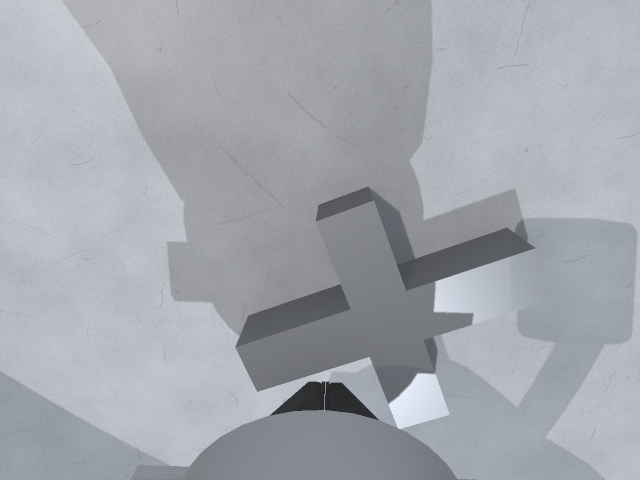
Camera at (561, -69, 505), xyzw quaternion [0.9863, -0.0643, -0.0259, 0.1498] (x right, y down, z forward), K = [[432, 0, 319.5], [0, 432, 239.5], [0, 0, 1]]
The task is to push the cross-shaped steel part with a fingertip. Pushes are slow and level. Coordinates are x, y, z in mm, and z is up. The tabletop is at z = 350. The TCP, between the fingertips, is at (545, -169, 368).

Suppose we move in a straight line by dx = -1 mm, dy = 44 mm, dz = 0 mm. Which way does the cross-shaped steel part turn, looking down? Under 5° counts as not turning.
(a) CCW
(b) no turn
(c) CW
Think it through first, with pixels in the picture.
The push goes from (325, 389) to (306, 280).
In the picture, it goes mostly up.
The center of mass is at (383, 308). Projected to the push's height, it's at (385, 316).
The push's line passes left of the center of mass.
Pushing up, left of the center of mass, turns it clockwise.
Answer: c

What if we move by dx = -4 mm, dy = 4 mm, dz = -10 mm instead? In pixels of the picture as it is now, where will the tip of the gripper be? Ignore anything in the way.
(314, 365)
